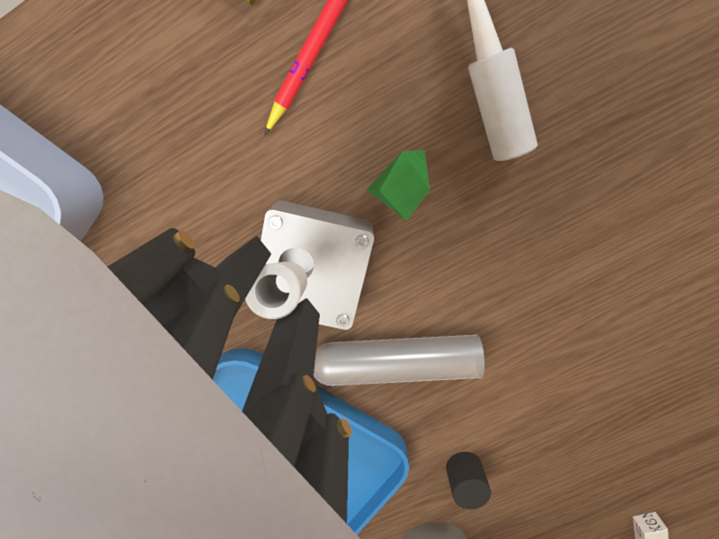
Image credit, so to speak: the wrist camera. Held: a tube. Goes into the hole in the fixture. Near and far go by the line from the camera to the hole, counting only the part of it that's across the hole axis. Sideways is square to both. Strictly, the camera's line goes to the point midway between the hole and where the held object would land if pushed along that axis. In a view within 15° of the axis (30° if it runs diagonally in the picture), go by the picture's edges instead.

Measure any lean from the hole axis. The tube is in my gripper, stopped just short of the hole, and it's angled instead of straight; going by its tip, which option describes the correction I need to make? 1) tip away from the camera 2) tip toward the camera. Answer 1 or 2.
2
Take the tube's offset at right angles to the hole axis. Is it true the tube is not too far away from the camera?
Yes
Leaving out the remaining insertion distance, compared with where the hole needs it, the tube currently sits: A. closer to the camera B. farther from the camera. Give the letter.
A
